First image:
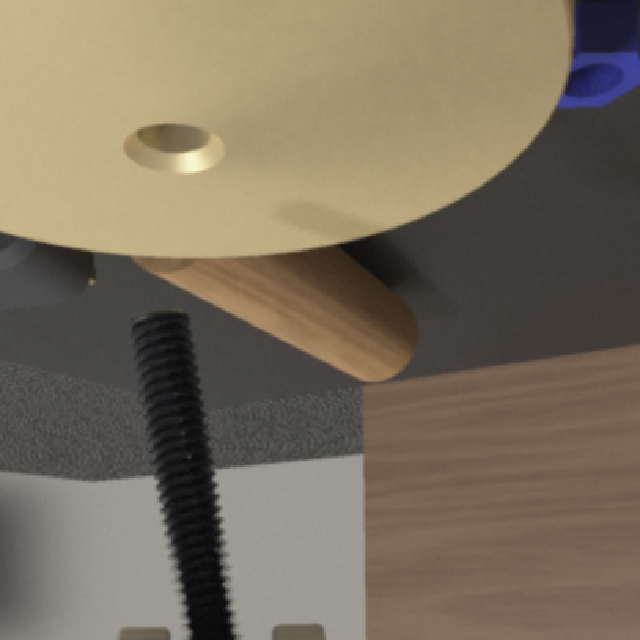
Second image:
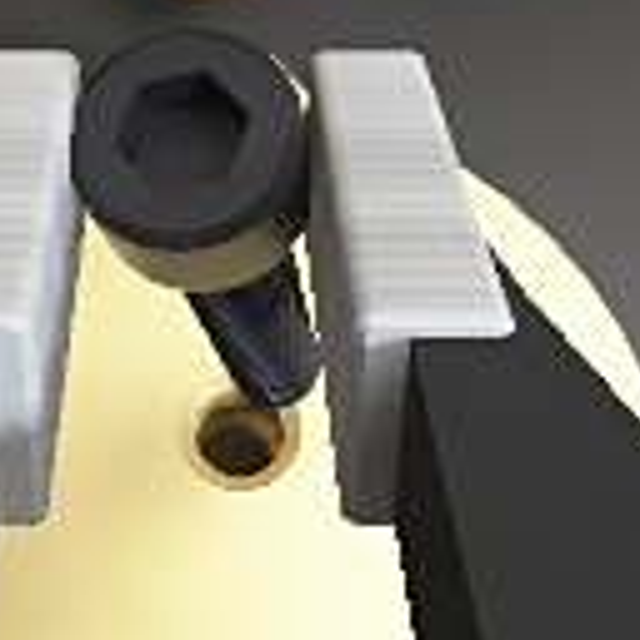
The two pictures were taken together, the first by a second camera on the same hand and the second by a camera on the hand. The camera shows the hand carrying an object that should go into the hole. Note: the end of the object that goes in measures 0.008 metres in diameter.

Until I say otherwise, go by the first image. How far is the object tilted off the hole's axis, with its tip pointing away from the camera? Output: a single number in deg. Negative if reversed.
2
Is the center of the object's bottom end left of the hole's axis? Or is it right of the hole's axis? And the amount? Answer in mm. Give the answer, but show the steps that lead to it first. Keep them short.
Tip at [158, 319], hole at [174, 149]
Gap along the axis ≈ 20.2 mm
Pushed straight in, it lands at [155, 153]
Its miss has a component of 19.7 px left
Scale that way ≈ 8.26 px/mm
Offset = 19.7 / 8.26 = 2.4 mm
Answer: left, 2.4 mm
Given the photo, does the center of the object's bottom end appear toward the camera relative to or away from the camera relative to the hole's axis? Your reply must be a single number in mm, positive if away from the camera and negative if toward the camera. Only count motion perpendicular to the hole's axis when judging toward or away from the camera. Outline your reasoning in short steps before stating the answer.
The first image: tip at [158, 319], hole at [174, 149]
The second image: tip at [275, 365], hole at [240, 429]
Let g be the gap along the axis, d the offset away from the first image's camera, and s the offset to the right in the first image
s ≈ -2.4 mm
In the first image it looks 18.7 mm out along the axis: 0.9 g + 0.43 d = 18.7
In the second image it looks 5.8 mm out along the axis: 0.22 g + 0.97 d - 0.1 s = 5.8
Solving: g = 20.2 mm, d = 1.1 mm
Answer: 1.1
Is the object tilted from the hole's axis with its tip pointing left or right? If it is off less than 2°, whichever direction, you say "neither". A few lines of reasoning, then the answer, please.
Tip at [158, 319]
30 mm back along its center line: [199, 559]
If it were straight, that would be at [163, 562]
The difference has a component of 35.4 px right
At about 8.12 px/mm, that's 35.4 / 8.12 = 4.4 mm
Its tail end leans asin(4.4 / 30) = 8° that way, so its tip points left
Answer: left
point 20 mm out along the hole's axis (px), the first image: [178, 315]
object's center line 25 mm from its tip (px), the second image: [242, 281]
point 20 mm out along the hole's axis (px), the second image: [247, 377]
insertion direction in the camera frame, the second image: [0.00, 0.40, 0.92]
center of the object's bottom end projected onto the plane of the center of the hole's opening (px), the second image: [264, 419]
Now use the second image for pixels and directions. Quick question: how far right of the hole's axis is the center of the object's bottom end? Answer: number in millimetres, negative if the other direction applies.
2.4
